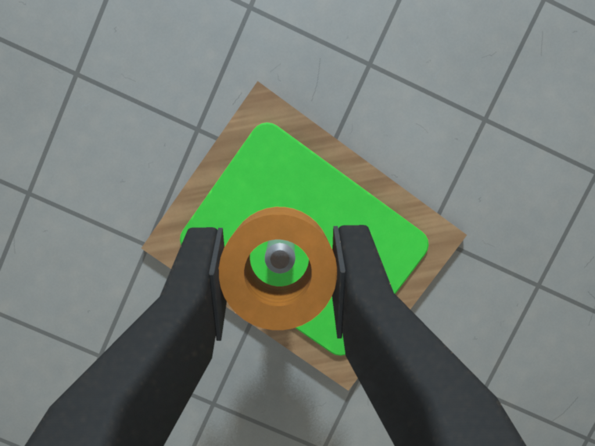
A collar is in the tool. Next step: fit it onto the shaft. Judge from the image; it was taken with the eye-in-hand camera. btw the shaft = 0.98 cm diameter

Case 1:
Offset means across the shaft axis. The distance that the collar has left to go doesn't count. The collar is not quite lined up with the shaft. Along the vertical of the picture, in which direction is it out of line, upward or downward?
Upward
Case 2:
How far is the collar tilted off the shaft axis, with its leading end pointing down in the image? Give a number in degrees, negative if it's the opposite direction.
0
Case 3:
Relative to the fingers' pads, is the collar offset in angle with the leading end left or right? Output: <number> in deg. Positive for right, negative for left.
0
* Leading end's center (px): [279, 257]
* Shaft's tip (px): [279, 259]
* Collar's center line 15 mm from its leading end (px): [278, 268]
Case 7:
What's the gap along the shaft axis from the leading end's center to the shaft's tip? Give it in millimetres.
Hard to tell from nearly end-on: about 3 to 21 mm. A side view would help.
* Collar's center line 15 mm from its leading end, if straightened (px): [278, 268]
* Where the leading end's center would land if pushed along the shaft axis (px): [280, 251]
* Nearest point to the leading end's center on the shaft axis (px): [279, 265]
